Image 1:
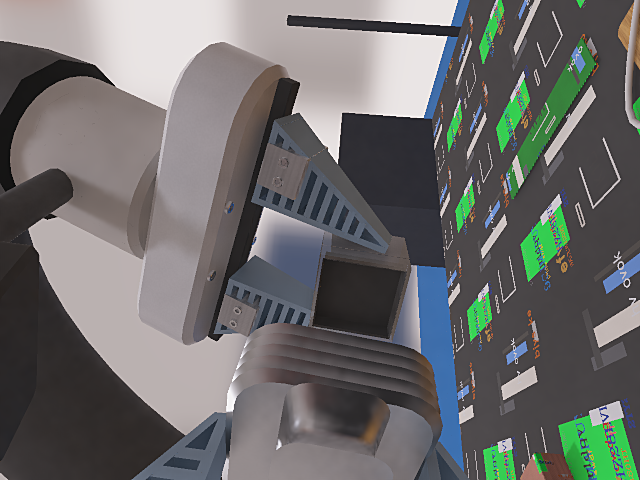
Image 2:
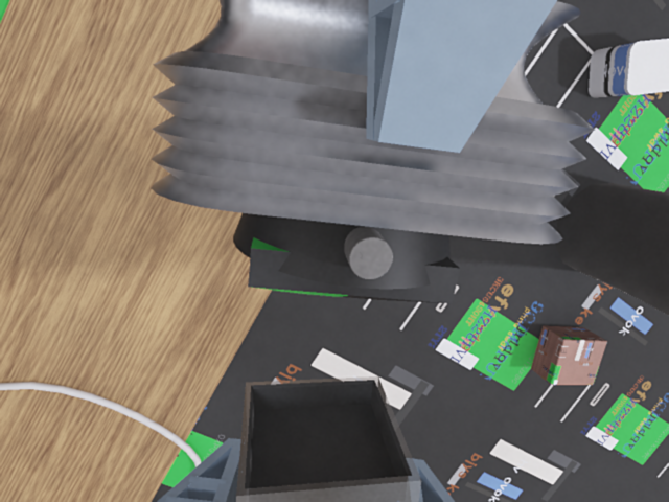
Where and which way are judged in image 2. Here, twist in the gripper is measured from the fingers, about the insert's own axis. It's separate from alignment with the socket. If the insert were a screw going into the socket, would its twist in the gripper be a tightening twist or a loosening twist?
It would be a tightening twist of 6 degrees.
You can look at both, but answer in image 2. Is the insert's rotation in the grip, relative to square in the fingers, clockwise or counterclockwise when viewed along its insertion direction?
Clockwise
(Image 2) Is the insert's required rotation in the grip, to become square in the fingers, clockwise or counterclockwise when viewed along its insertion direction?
Counterclockwise
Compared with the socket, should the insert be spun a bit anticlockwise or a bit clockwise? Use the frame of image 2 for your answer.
anticlockwise
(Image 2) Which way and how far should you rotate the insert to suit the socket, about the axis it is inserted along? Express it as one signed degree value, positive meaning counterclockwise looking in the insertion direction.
+2°
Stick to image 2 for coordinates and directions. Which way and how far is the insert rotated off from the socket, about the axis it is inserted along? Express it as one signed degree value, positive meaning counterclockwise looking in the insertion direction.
-2°
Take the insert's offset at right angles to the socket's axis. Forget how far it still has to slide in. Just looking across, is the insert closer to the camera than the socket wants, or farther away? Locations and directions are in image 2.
closer
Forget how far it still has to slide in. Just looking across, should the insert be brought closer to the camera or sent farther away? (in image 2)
farther away
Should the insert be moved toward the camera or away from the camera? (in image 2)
away from the camera
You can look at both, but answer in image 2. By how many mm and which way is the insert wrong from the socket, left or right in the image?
2.0 mm right
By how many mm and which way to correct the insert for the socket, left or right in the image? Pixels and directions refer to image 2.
2.0 mm left
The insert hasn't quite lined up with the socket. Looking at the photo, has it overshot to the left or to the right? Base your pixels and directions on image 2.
It has overshot to the right.
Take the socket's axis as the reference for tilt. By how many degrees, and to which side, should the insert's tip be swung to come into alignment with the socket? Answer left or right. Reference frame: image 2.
5 degrees, right
